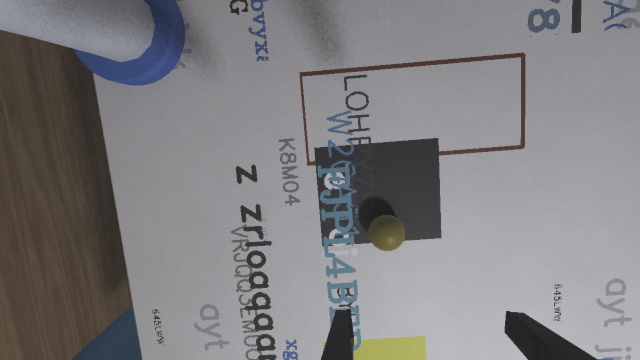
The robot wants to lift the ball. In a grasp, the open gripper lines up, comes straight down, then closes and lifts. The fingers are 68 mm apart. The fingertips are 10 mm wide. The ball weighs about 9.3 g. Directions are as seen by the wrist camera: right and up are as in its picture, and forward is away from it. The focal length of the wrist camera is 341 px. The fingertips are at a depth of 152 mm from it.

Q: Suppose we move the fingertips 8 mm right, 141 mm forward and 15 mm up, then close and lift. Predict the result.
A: It's held firmly, and lifts cleanly.

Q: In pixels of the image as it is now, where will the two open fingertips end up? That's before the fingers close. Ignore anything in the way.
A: (344, 234) and (424, 234)

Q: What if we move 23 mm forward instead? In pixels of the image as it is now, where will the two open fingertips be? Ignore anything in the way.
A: (346, 300) and (479, 302)

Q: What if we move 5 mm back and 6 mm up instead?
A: (351, 311) and (511, 313)
